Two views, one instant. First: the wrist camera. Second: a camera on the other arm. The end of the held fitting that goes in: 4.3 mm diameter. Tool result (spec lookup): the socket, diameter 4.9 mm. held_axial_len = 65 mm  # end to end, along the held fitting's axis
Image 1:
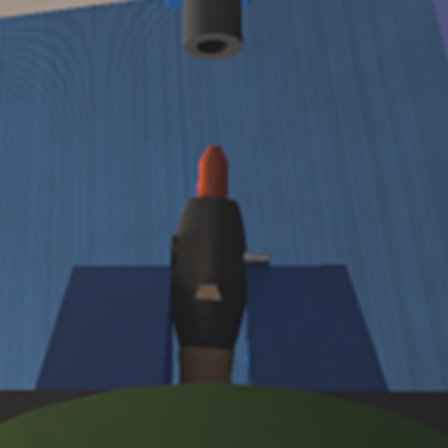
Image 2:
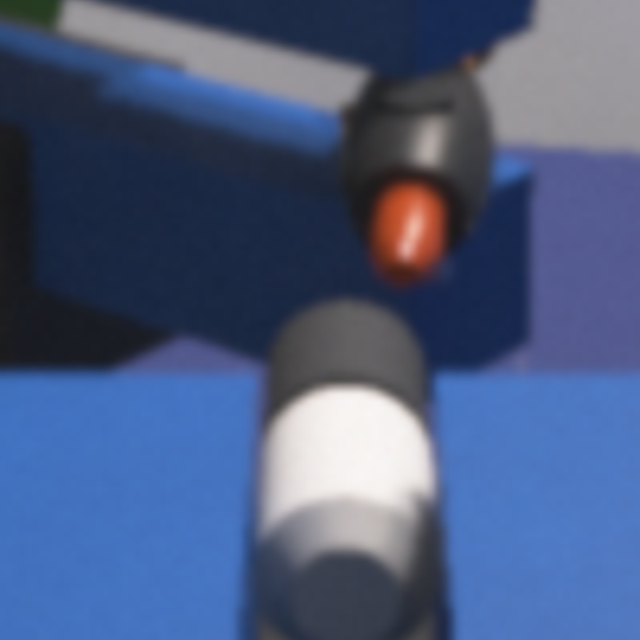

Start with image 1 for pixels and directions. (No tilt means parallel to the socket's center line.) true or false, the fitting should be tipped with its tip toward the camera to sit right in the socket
false
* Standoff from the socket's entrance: 14.6 mm
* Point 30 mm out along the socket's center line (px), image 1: (216, 244)
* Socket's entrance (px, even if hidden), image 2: (345, 375)
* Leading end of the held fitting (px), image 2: (403, 272)
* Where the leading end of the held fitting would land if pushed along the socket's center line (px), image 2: (409, 376)
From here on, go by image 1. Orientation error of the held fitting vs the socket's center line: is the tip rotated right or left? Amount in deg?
Right, 3 degrees
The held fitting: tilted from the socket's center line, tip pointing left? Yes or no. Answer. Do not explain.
No
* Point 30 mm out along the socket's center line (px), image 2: (345, 180)
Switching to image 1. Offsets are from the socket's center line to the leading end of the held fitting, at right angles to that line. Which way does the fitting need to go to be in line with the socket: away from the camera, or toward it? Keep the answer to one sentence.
It needs to go toward the camera.
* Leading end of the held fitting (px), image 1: (215, 146)
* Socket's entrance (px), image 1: (213, 46)
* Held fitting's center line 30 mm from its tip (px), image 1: (205, 360)
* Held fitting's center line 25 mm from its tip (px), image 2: (421, 113)
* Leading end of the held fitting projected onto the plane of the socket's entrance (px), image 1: (213, 57)
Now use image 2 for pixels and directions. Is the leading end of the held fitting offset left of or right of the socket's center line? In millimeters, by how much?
Right, 3.6 mm
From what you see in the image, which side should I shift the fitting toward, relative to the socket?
The left
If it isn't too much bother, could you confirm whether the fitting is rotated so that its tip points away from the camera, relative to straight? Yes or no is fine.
Yes
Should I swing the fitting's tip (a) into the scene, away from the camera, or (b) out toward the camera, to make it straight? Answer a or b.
b
